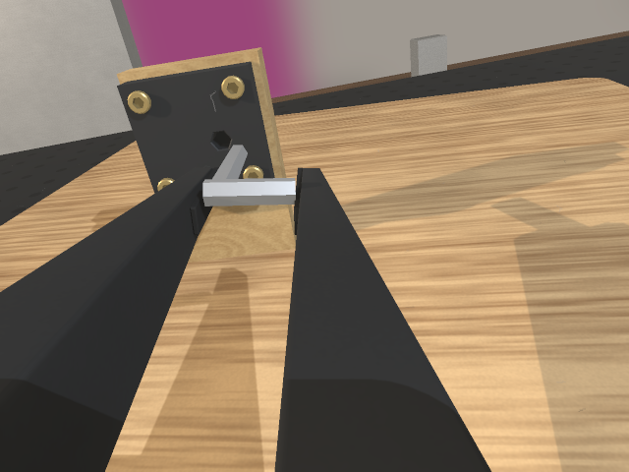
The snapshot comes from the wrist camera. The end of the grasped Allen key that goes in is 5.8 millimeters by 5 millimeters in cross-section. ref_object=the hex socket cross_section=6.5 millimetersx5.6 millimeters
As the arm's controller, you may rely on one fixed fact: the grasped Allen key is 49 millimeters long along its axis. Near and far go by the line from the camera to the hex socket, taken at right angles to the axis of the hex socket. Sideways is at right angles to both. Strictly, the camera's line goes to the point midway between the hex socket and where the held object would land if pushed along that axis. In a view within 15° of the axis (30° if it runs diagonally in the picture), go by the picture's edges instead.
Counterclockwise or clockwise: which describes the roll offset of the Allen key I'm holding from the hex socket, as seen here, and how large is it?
Clockwise, 9°.
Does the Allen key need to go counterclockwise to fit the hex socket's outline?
Yes
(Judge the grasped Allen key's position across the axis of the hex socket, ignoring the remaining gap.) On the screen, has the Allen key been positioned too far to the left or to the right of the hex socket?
It has been positioned too far to the right.
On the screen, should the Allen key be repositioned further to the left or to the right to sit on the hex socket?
It should be repositioned further to the left.
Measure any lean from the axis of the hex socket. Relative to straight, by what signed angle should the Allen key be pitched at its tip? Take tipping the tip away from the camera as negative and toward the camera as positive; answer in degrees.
+9°
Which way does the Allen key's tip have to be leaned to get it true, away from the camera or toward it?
Toward
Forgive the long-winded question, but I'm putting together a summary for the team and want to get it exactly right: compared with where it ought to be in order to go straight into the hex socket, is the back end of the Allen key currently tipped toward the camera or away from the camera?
Toward
